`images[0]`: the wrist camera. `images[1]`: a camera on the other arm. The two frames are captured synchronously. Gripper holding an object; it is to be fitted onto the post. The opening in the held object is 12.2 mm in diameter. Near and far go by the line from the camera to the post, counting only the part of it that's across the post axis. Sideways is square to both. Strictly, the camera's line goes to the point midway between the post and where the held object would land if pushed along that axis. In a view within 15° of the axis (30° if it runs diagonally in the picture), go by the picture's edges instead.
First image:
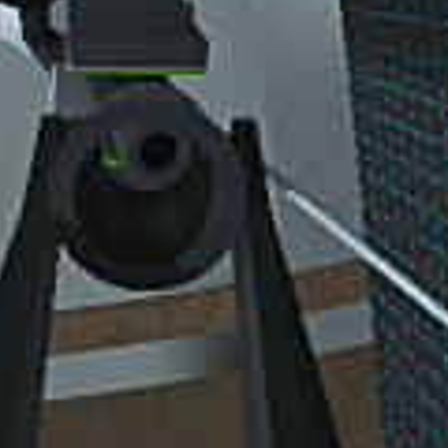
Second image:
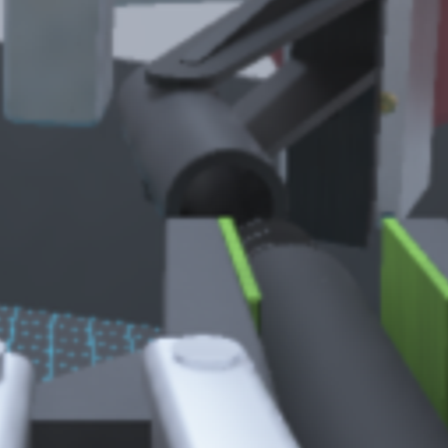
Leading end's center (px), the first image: (148, 144)
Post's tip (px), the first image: (159, 152)
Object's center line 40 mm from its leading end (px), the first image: (147, 182)
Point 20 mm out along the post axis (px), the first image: (175, 185)
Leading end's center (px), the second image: (227, 209)
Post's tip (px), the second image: (266, 257)
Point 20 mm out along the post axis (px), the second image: (247, 213)
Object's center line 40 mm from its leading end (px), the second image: (174, 122)
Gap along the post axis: 12.0 mm
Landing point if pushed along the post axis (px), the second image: (237, 235)
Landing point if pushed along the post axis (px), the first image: (140, 127)
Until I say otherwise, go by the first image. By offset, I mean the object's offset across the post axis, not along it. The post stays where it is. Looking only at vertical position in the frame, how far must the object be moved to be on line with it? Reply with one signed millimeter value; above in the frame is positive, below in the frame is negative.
-3.6 mm
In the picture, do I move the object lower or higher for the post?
Move it lower in the picture.
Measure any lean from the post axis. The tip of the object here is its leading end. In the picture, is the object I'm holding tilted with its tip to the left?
No
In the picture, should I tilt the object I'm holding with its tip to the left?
Yes
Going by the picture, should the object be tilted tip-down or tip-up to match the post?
tip-up
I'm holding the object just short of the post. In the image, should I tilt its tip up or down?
Up
